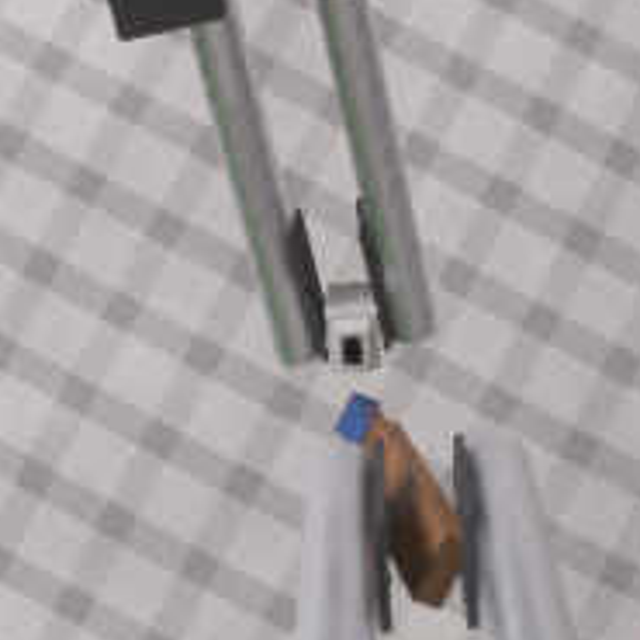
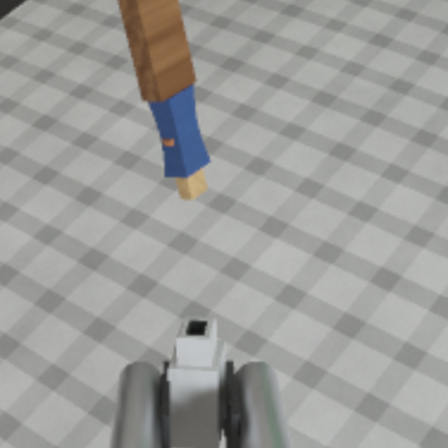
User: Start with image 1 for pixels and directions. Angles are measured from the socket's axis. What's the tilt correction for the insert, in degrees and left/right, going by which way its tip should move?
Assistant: 11° right
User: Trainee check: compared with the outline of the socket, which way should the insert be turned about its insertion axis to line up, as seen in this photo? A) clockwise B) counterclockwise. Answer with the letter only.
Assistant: B
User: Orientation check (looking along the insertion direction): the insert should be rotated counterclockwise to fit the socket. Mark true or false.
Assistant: True
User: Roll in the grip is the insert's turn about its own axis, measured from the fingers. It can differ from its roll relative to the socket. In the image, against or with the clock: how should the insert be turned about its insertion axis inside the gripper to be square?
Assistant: against the clock
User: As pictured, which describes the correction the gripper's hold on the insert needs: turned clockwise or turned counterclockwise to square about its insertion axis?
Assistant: It needs to be turned counterclockwise.
